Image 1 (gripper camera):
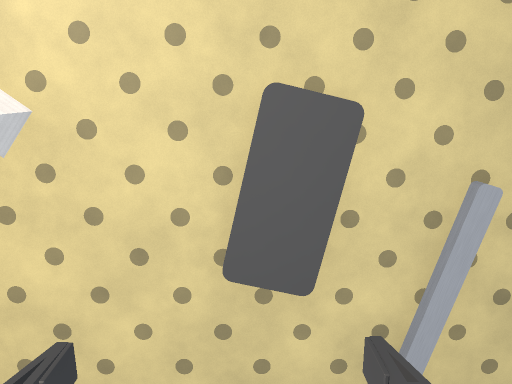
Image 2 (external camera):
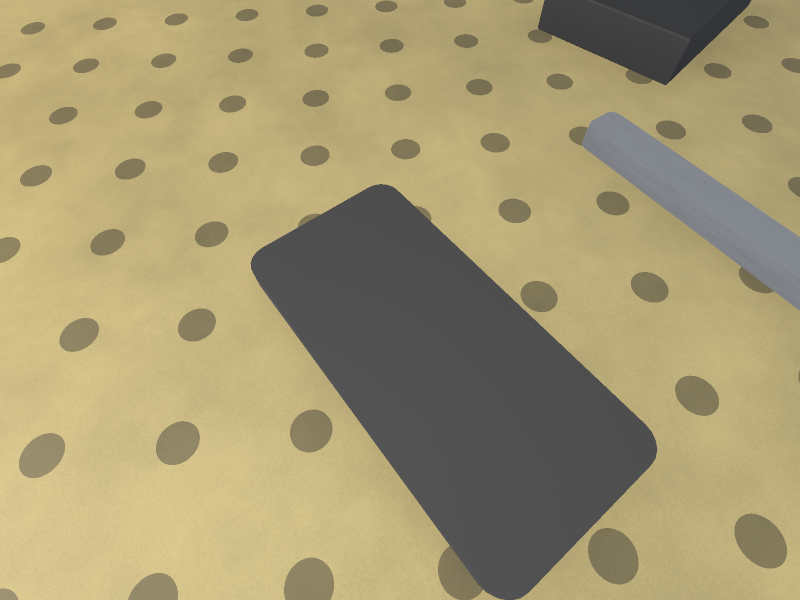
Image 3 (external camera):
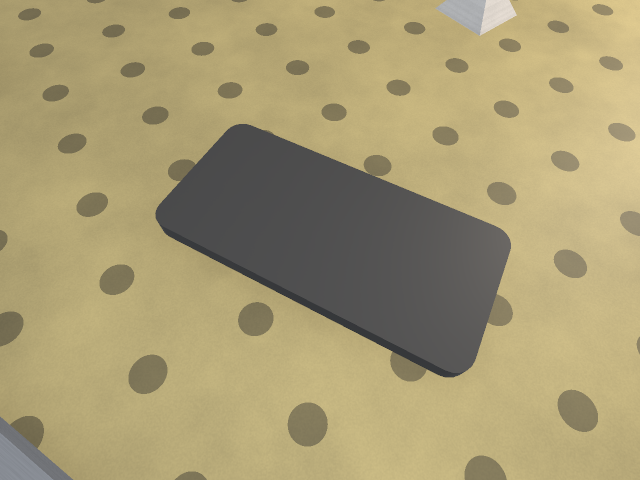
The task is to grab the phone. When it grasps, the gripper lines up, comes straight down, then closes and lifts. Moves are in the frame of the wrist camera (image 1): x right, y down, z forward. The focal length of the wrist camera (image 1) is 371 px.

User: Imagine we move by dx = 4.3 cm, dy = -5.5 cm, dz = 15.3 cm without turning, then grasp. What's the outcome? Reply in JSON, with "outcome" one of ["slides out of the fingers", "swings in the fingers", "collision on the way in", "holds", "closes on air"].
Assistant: {"outcome": "holds"}

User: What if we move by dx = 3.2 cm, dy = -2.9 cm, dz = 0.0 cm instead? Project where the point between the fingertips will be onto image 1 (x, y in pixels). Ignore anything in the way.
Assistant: (310, 276)

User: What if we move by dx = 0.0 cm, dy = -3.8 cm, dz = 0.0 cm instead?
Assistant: (220, 248)

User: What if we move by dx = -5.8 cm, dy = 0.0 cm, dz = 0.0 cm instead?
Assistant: (56, 357)

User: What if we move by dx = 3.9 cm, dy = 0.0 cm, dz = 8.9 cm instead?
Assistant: (300, 290)

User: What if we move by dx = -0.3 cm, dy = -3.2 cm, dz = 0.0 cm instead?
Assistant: (213, 266)

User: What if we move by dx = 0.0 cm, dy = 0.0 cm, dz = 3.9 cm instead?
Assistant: (228, 319)

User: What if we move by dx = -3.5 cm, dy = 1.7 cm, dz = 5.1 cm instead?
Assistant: (159, 346)
